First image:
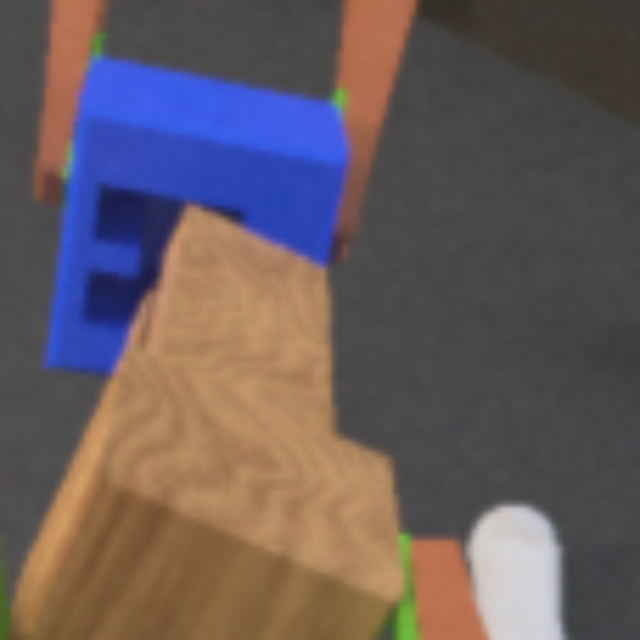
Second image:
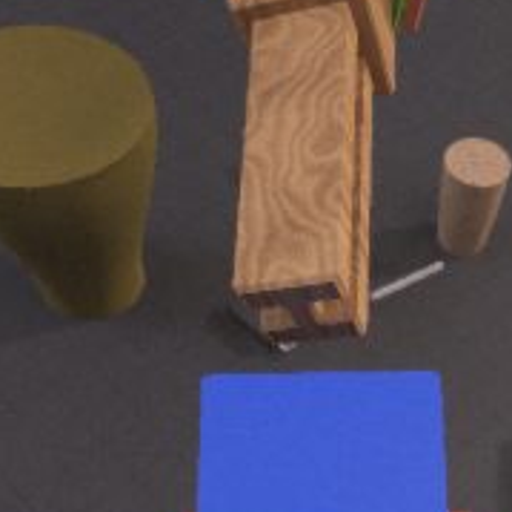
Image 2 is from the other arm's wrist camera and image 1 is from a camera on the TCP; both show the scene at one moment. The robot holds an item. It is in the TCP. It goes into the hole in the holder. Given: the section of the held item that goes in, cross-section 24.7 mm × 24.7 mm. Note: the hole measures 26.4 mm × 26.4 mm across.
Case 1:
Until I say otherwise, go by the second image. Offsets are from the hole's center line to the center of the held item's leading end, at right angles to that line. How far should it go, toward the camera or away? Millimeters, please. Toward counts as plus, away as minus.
-5.0 mm
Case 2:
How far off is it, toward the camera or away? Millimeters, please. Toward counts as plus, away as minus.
+5.0 mm
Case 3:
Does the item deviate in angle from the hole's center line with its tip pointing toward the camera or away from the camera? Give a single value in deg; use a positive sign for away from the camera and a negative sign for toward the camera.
0
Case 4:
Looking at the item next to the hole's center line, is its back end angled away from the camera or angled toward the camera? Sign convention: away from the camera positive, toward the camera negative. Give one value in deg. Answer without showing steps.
0
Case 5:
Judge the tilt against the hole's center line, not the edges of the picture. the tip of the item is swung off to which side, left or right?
left
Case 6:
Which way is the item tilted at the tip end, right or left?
Left
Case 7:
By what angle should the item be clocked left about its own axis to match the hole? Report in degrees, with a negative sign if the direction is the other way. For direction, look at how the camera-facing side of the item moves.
-15
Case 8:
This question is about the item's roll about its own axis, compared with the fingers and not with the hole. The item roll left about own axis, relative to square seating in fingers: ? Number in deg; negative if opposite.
27
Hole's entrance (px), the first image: [161, 267]
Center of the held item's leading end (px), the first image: [227, 298]
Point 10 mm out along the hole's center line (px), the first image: [159, 286]
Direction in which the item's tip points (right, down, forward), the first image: [-0.01, -0.54, 0.84]
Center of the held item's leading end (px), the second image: [302, 315]
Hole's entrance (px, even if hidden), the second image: [351, 423]
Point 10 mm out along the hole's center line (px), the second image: [350, 384]
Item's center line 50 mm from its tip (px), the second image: [311, 140]
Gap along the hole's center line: 25.2 mm
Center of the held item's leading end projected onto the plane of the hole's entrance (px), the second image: [302, 414]
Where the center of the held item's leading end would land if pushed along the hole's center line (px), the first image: [226, 249]
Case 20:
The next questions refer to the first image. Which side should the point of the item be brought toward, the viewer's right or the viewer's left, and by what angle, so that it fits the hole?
The viewer's left, 2°
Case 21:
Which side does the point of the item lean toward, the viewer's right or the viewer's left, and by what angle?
The viewer's right, 2°
